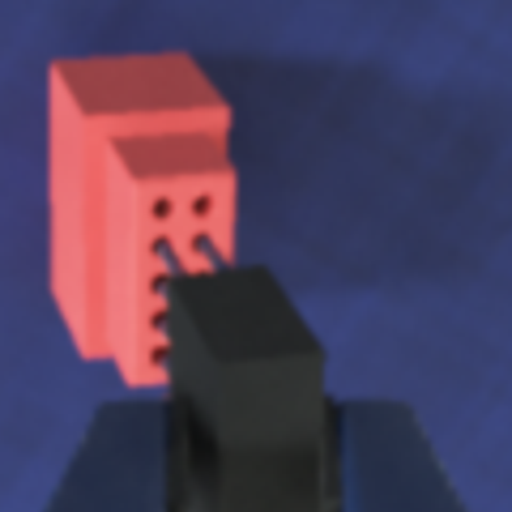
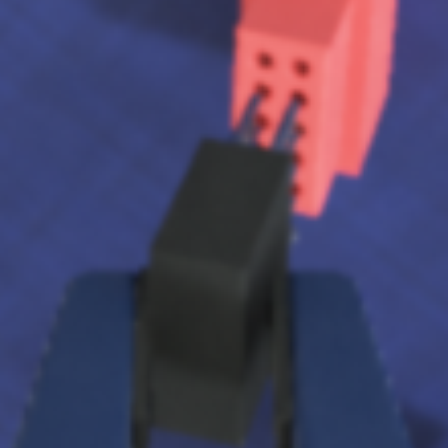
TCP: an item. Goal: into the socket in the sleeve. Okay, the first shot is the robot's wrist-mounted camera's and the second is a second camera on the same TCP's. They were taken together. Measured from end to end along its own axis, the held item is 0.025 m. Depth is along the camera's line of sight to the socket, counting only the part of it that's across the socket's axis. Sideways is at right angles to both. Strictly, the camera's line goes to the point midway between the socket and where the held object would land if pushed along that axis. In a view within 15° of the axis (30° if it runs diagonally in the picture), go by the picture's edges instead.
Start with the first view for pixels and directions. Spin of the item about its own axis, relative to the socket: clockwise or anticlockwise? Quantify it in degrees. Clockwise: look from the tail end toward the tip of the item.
anticlockwise, 2°
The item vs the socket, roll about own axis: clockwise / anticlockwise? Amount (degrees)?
anticlockwise, 2°
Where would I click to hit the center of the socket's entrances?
(182, 282)
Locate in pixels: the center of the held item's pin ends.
(187, 323)
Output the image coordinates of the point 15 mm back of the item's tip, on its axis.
(235, 407)
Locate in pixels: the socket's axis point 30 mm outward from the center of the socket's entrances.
(283, 452)
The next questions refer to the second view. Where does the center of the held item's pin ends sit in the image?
(273, 165)
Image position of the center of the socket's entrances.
(276, 126)
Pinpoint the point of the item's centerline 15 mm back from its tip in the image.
(229, 272)
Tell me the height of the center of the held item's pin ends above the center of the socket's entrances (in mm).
6.5 mm
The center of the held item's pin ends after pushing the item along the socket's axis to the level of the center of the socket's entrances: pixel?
(290, 124)
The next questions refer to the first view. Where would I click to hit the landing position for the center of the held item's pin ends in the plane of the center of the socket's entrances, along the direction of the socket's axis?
(168, 290)
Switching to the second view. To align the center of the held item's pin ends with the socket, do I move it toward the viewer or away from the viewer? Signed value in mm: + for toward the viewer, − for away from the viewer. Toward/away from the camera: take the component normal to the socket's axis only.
-0.9
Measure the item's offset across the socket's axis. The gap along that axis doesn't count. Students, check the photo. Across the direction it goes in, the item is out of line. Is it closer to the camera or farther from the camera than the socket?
Closer
